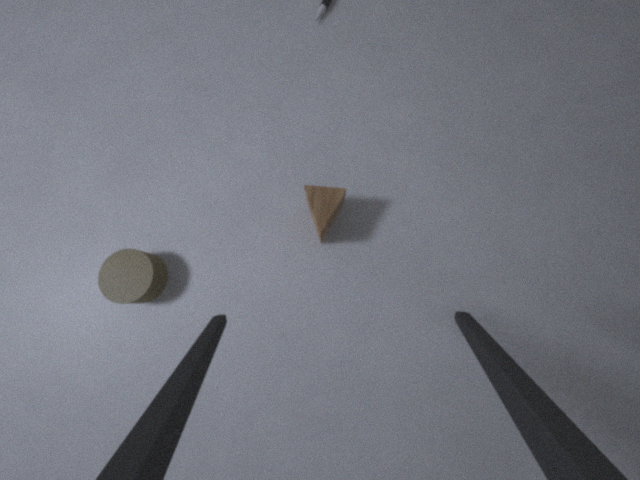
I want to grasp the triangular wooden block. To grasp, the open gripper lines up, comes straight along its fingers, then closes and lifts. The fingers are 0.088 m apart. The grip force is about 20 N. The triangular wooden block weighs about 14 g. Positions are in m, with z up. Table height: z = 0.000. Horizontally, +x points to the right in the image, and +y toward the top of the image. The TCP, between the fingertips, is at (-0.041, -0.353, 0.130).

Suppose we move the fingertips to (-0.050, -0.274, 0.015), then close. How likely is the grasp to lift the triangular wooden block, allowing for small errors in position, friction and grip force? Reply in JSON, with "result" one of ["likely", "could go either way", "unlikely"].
{"result": "likely"}
